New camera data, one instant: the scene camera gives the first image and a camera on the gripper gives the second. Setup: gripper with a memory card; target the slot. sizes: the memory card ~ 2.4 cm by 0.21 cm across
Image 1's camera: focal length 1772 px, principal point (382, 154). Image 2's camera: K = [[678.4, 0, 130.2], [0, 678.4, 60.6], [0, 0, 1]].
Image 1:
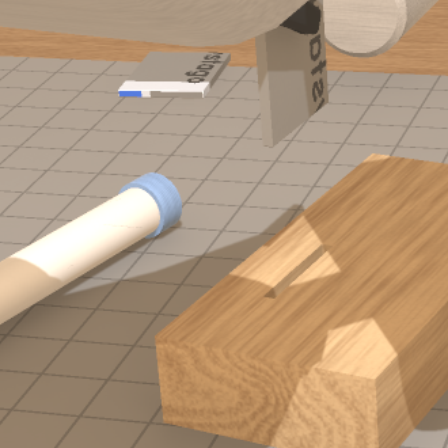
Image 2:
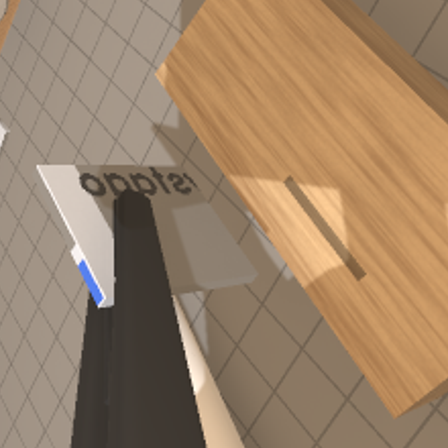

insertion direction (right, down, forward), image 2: [0.75, 0.11, 0.65]

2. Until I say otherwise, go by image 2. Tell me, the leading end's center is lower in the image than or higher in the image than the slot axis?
higher

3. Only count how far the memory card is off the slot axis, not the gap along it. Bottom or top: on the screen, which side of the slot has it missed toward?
top

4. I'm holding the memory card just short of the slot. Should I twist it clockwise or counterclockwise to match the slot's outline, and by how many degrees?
Clockwise, 2 degrees.

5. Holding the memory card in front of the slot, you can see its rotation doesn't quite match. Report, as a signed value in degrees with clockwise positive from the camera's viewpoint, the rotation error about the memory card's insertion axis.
-2 degrees
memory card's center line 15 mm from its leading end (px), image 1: (291, 48)

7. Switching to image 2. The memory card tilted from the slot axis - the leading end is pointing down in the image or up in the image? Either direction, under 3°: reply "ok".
ok
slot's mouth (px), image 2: (322, 225)
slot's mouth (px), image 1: (298, 270)
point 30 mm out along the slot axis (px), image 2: (221, 234)
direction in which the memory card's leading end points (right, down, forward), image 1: [0.04, 0.92, 0.38]

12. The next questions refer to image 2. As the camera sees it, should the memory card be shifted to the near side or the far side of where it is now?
the near side
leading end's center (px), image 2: (215, 220)
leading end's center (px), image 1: (296, 124)
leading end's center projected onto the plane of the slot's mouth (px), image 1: (305, 264)
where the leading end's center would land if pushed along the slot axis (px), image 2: (312, 213)
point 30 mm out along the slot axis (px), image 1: (289, 125)
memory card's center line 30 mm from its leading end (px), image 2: (76, 230)
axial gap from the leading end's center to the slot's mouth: 29.1 mm
